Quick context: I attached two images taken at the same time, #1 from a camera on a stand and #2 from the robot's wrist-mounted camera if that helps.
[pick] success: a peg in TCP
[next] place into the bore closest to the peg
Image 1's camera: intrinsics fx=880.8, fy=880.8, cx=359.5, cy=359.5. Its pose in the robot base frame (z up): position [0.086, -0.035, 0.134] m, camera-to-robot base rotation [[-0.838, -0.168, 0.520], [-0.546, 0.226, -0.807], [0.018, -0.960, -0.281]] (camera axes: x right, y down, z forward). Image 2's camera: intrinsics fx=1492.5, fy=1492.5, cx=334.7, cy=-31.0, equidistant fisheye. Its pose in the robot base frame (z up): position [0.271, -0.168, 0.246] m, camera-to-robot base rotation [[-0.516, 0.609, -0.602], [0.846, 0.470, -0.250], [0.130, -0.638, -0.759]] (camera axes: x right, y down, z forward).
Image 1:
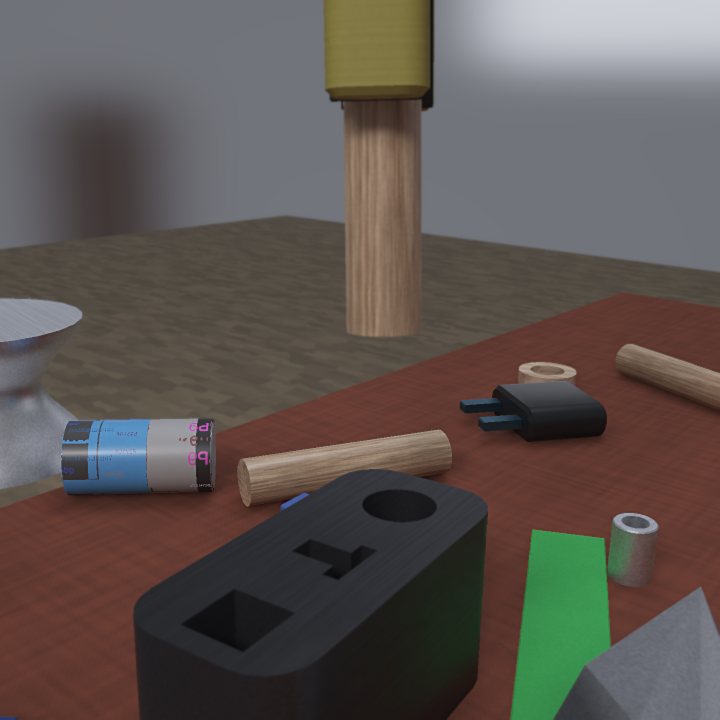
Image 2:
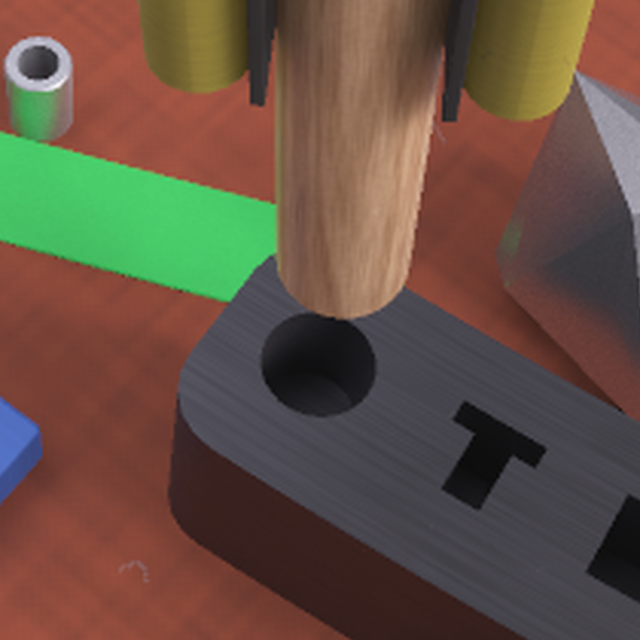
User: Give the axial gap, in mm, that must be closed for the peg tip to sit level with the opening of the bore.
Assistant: 41 mm
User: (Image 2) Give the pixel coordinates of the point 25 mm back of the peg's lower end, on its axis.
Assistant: (351, 154)
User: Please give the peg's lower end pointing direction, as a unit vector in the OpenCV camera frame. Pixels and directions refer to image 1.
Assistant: [0.01, 0.98, 0.18]
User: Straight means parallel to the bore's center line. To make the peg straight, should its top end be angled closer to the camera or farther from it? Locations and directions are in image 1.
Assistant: It should be angled closer to the camera.
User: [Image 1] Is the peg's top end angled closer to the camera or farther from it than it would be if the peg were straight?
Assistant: It's angled farther from the camera.
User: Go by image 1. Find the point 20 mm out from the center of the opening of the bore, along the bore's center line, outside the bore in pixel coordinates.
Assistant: (402, 423)
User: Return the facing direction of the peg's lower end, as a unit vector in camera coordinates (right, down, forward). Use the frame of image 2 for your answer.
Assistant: [-0.03, 0.62, 0.79]
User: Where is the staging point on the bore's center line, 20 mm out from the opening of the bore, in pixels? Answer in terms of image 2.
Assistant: (336, 303)
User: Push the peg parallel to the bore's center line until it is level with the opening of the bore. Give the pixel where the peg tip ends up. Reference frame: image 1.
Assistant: (379, 500)
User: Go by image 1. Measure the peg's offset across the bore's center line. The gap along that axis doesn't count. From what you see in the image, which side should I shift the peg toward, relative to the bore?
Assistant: The right
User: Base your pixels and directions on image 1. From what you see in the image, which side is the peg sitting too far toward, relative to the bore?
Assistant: The left
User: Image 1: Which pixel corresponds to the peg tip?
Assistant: (383, 330)
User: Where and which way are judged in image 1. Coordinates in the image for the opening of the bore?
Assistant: (399, 505)
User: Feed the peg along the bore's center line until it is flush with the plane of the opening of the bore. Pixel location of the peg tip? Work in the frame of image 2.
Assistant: (305, 391)
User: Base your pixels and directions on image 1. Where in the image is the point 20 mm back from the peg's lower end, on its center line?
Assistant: (383, 239)
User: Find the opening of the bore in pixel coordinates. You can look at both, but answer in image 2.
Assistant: (318, 363)
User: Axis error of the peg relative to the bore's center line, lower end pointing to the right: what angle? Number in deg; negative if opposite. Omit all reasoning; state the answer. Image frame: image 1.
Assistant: 2.0
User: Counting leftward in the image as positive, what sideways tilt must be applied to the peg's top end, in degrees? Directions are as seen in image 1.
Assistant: -2.0°
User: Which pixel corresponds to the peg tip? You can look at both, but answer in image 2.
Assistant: (342, 258)
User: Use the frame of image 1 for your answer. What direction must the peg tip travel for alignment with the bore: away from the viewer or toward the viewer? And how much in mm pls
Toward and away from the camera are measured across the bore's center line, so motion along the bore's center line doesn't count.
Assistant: 2 mm toward
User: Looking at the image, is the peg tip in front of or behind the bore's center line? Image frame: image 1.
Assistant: behind
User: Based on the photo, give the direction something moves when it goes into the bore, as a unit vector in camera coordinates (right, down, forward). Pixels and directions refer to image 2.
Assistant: [-0.13, 0.64, 0.76]
